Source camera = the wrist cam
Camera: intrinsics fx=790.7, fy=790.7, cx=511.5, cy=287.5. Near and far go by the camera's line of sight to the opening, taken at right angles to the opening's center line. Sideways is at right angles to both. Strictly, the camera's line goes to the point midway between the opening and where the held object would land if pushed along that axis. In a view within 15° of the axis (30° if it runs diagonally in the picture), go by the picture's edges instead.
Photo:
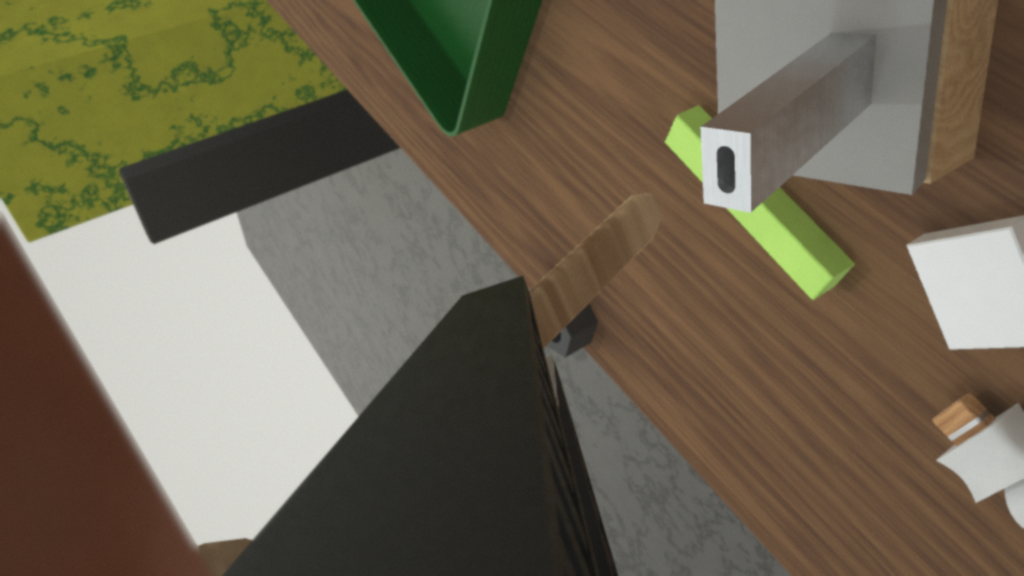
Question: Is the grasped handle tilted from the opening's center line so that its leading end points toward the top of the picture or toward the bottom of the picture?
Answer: Up

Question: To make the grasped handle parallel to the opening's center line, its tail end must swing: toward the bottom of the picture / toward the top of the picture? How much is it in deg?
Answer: Up, 4 deg

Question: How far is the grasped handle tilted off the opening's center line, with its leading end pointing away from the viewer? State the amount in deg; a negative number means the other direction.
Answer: -4

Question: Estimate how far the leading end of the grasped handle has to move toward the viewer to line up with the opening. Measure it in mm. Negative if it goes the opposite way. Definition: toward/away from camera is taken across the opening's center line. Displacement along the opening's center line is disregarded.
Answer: -2.6

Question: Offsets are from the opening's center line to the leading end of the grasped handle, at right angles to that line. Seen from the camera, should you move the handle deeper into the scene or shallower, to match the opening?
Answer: Deeper

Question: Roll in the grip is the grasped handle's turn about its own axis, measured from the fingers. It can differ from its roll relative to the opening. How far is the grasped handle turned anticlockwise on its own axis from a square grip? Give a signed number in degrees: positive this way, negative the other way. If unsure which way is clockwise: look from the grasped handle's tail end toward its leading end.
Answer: -2

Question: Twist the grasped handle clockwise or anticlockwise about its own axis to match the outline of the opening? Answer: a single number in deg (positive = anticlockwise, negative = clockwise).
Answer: -13

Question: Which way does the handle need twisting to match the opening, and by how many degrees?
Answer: Clockwise, 13°

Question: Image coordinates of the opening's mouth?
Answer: (726,170)

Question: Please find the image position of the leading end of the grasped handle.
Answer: (653,206)

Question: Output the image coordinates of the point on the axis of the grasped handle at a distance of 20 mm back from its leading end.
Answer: (593,264)

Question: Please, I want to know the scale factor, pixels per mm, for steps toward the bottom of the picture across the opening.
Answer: 4.7

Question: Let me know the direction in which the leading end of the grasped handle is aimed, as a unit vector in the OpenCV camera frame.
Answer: [0.63, -0.58, 0.52]

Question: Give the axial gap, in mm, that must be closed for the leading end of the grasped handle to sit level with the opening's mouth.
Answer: 27.1 mm

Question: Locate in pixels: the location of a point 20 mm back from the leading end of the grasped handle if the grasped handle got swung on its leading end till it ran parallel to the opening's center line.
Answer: (591,254)

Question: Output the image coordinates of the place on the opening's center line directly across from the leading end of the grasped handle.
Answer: (656,226)

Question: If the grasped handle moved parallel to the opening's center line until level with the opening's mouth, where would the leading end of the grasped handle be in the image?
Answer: (724,151)
